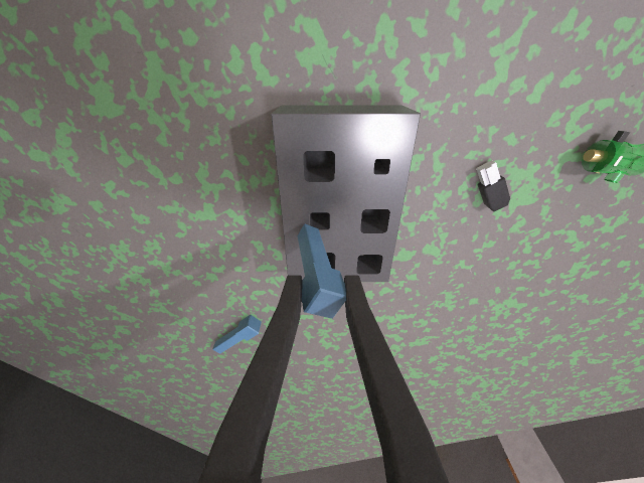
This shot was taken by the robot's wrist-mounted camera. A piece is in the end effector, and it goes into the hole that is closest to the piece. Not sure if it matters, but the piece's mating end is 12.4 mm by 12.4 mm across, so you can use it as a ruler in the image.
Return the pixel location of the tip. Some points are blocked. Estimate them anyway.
[307, 232]
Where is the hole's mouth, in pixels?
[319, 221]
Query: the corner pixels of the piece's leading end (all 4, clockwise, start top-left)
[304, 224], [317, 229], [311, 240], [298, 236]
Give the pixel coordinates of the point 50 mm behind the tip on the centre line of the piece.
[319, 277]
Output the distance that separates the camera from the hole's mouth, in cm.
18.4 cm
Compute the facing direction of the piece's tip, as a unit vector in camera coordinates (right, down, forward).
[-0.18, -0.54, 0.82]
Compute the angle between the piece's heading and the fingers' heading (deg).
10°
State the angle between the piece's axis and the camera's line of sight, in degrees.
32°
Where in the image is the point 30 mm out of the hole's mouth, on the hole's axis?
[319, 245]
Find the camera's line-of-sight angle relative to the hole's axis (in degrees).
29°
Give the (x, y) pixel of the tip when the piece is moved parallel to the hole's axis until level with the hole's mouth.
[308, 231]
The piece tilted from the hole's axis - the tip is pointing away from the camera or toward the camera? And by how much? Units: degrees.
away, 1°
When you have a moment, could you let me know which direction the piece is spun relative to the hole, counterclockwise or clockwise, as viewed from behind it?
Clockwise
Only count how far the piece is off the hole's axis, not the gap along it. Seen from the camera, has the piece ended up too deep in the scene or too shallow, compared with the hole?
Too deep
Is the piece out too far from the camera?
Yes
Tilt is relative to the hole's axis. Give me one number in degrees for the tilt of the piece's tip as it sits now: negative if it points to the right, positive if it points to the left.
+10°
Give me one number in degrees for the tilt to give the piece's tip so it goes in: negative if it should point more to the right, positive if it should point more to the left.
-10°
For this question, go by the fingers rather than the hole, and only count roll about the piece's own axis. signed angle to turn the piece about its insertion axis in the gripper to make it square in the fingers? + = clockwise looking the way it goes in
-29°
